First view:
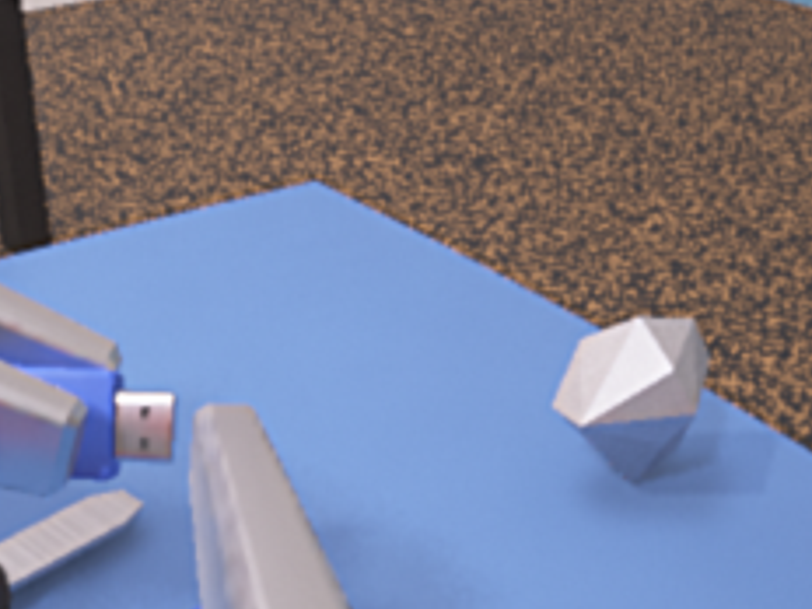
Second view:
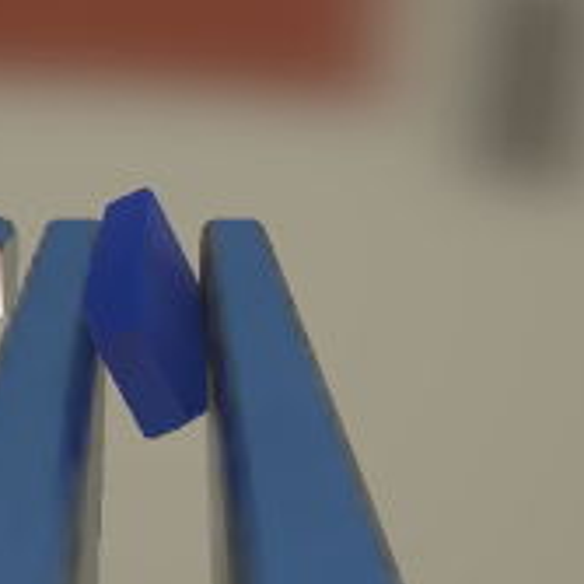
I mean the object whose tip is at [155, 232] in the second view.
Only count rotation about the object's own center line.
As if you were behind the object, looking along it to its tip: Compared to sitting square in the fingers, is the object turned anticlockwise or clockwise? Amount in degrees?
26 degrees anticlockwise
